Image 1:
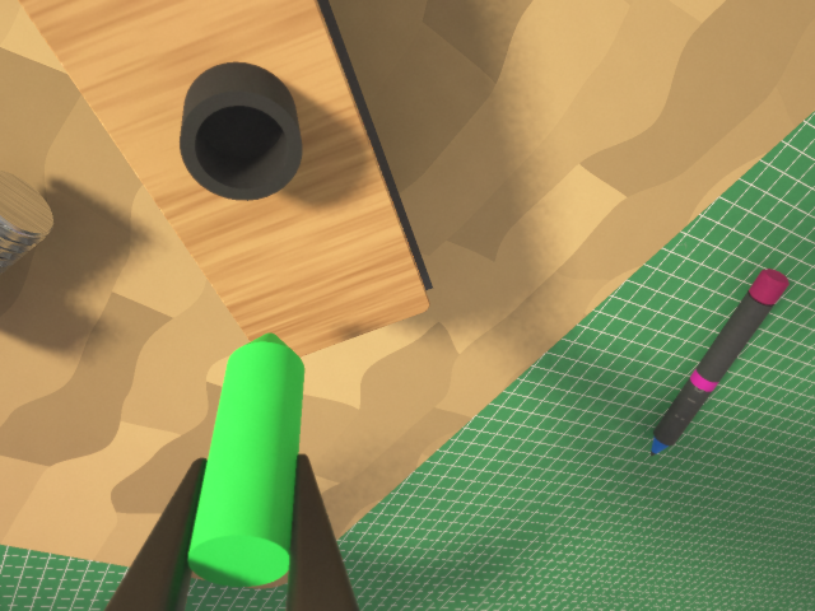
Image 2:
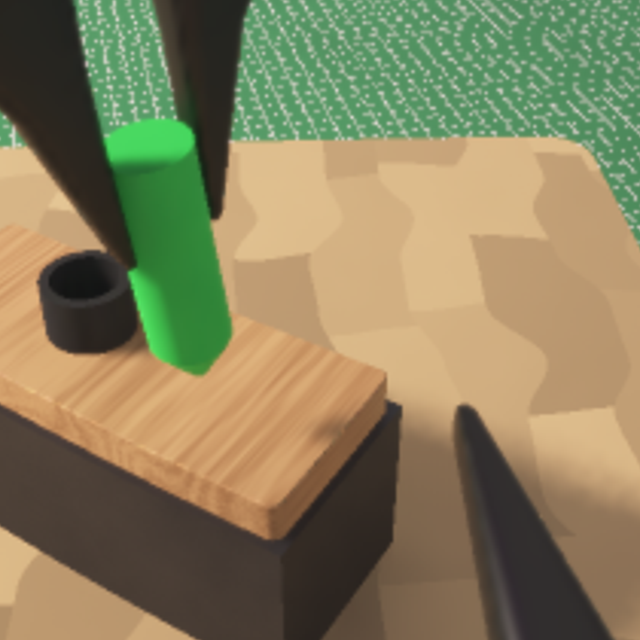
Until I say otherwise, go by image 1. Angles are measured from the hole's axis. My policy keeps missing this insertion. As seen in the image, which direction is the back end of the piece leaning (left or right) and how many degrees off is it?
Left, 8 degrees

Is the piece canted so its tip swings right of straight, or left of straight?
Right

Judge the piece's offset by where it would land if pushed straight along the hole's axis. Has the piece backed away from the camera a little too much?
Yes

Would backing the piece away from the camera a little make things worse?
Yes

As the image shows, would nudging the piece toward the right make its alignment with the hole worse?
Yes

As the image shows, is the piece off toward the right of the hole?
Yes
